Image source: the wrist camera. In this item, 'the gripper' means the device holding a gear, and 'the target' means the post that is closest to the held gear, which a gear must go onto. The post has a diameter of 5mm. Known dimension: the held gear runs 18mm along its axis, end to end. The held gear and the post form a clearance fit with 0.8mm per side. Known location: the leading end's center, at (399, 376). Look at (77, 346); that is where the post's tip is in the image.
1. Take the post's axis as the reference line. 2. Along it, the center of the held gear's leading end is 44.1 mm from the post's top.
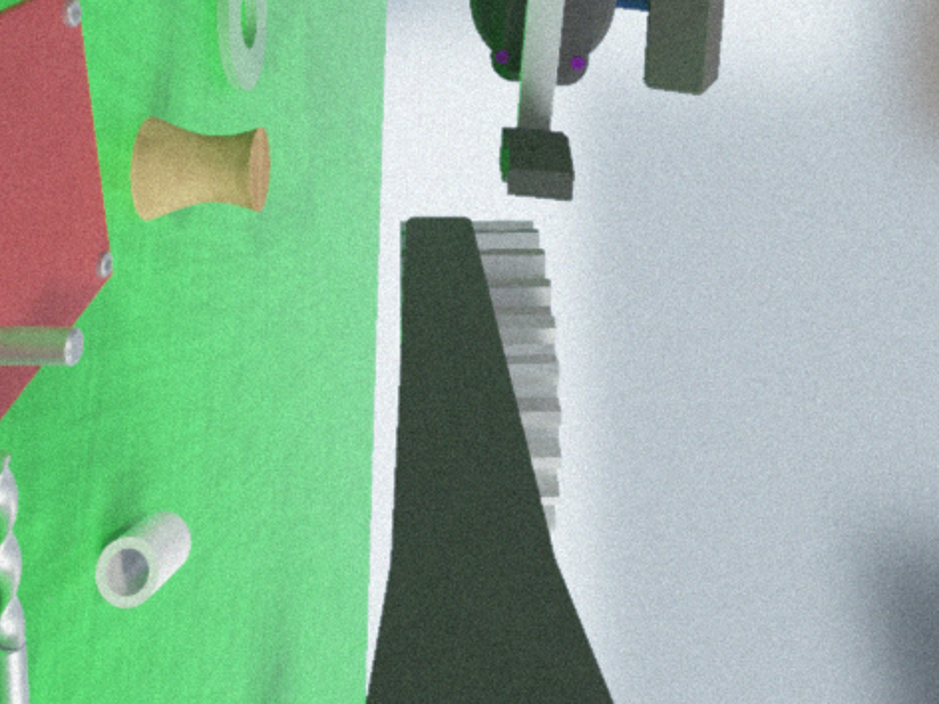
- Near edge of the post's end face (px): (70, 346)
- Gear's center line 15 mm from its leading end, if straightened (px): (516, 378)
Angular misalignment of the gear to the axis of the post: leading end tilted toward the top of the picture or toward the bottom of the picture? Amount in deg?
Down, 2°
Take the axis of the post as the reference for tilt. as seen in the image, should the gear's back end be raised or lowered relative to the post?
it should be lowered.
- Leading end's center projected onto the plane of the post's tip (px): (67, 368)
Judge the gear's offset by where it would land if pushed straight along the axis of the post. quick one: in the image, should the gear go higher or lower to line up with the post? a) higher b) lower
a
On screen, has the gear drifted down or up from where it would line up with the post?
Down
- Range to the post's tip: 13.7 cm
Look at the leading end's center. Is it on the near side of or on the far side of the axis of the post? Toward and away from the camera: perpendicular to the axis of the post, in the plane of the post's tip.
Near side
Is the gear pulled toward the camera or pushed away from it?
pulled
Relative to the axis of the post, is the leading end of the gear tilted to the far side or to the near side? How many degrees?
Near side, 5°
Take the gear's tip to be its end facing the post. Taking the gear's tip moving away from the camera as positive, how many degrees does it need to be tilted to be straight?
5°
